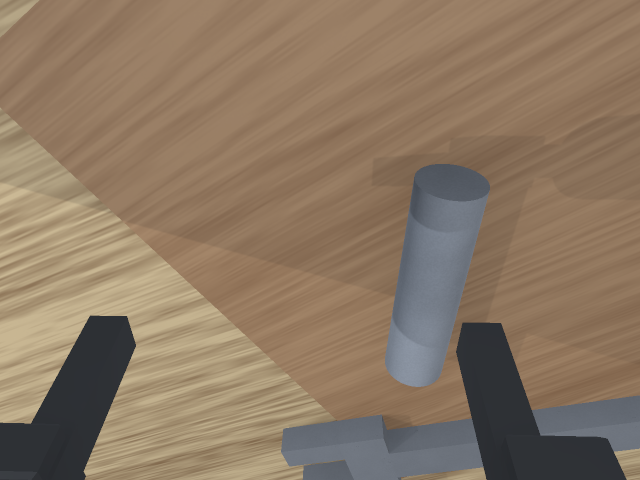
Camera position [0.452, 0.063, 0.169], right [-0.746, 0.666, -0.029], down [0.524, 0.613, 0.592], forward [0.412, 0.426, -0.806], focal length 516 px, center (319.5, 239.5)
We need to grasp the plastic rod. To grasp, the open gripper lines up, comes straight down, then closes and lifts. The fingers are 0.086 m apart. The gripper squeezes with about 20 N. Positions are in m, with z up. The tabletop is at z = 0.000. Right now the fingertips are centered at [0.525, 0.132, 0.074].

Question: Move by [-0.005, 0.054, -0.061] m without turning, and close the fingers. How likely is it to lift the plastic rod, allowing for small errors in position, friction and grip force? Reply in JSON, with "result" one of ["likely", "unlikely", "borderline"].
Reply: {"result": "likely"}

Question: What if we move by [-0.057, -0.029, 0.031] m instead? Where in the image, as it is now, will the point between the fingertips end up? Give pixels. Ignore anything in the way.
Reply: [428, 209]

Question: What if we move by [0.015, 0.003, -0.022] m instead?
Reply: [269, 306]

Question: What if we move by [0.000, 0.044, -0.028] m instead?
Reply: [388, 340]

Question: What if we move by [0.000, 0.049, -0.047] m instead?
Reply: [391, 310]

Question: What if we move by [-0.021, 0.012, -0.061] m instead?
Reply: [372, 196]

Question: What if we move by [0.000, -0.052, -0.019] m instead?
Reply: [156, 163]

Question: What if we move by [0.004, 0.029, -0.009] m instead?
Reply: [353, 369]

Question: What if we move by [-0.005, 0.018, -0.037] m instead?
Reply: [351, 273]
